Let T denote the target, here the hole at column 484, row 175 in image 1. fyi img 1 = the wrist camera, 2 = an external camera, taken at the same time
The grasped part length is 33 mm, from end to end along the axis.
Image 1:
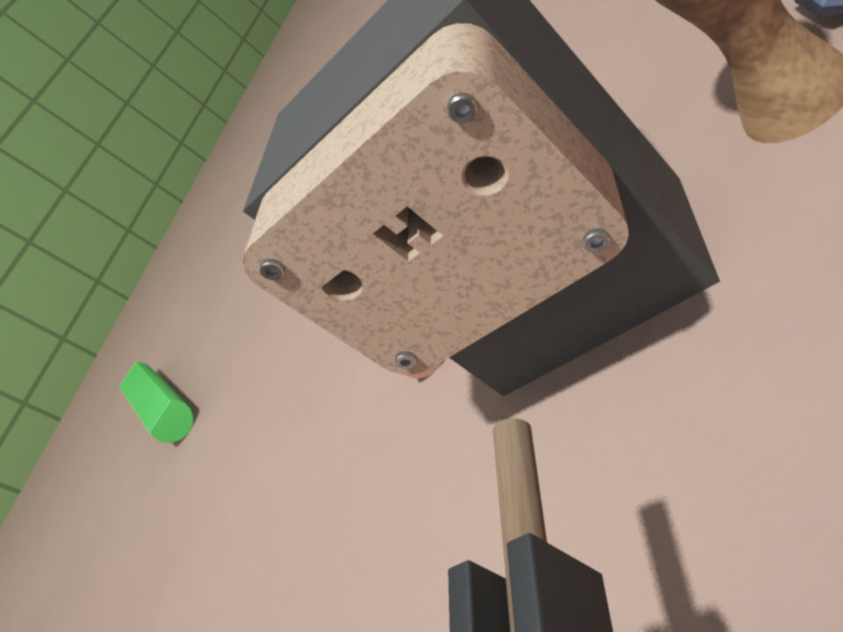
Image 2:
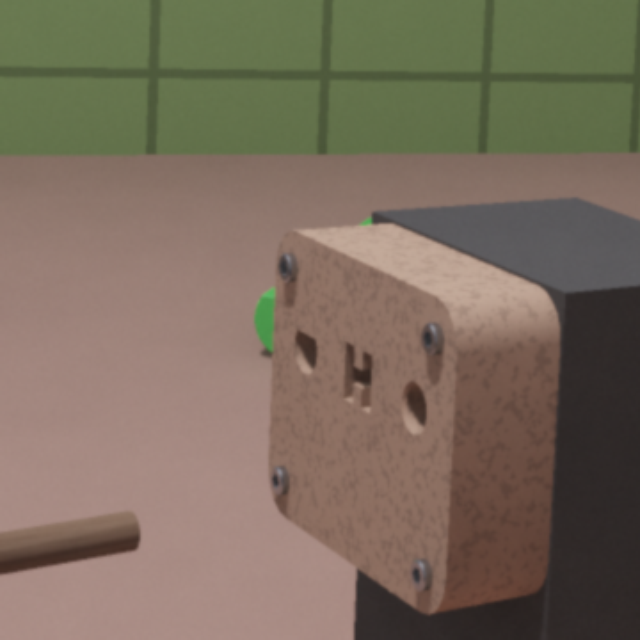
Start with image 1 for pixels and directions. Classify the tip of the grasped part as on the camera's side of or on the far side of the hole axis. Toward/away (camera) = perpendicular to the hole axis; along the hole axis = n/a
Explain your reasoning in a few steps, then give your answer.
Image 1: leading end at (512, 430), hole at (484, 175)
Image 2: leading end at (131, 530), hole at (414, 408)
Let g be the gap along the axis, d the offset away from image 1's camera, and s the offset to the right in image 1
s ≈ 1.7 mm
In image 1 it looks 33.0 mm out along the axis: 0.56 g + 0.83 d - 0.01 s = 33.0
In image 2 it looks 36.4 mm out along the axis: 0.89 g + 0.38 d - 0.25 s = 36.4
Solving: g = 34.3 mm, d = 16.7 mm
=> far side
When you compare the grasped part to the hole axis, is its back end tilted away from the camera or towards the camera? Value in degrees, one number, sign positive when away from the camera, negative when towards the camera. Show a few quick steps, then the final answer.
Leading end at (512, 430)
10 mm back along its center line: (519, 497)
If it were straight, that would be at (516, 498)
The difference has a component of 1.2 px towards the camera
At about 4.18 px/mm, that's 1.2 / 4.18 = 0.3 mm
Its back end leans asin(0.3 / 10) = 2° that way, so its leading end points away from the camera
=> -2
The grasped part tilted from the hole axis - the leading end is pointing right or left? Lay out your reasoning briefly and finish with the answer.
Leading end at (512, 430)
10 mm back along its center line: (519, 497)
If it were straight, that would be at (516, 498)
The difference has a component of 3.2 px right
At about 8.3 px/mm, that's 3.2 / 8.3 = 0.4 mm
Its back end leans asin(0.4 / 10) = 2° that way, so its leading end points left
=> left
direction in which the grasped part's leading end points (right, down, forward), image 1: [0.00, -0.69, 0.72]
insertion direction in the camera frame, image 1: [0.04, -0.71, 0.70]
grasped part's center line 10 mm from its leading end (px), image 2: (54, 544)
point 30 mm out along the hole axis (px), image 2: (195, 436)
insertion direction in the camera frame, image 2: [0.78, -0.03, 0.63]
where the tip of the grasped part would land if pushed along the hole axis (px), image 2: (378, 492)
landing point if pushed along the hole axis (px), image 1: (500, 259)
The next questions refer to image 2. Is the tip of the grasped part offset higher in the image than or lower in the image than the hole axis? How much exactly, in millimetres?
10.5 mm lower
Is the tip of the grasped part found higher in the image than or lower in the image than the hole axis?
lower
